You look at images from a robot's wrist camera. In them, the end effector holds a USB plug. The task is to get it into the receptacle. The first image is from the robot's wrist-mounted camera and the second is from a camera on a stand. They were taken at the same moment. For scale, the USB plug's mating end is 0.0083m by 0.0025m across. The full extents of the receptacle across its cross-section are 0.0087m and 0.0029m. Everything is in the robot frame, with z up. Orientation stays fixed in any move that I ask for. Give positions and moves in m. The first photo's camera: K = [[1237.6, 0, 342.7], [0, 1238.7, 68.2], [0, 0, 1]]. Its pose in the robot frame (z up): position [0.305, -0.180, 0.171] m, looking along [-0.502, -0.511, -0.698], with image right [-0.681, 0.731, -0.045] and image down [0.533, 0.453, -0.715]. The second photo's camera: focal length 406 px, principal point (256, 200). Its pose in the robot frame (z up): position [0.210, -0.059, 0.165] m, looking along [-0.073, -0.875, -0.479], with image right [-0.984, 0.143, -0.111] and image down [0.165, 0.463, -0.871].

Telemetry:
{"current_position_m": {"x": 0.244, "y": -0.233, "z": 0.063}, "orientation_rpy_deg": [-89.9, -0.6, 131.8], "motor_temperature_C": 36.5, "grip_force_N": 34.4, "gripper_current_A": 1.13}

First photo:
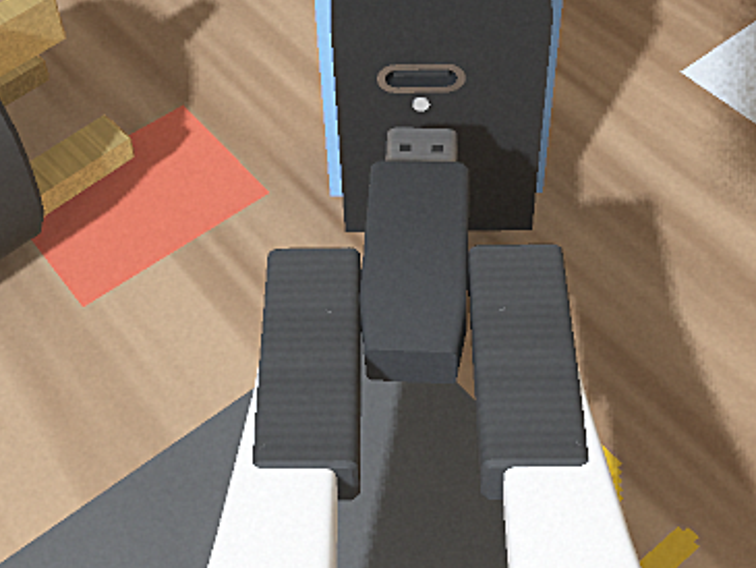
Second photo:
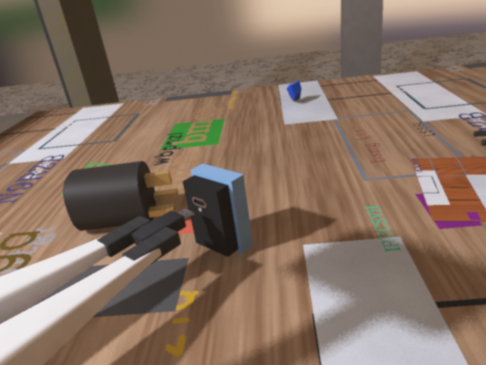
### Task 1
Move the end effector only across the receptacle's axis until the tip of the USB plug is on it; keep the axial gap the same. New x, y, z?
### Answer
{"x": 0.244, "y": -0.233, "z": 0.065}
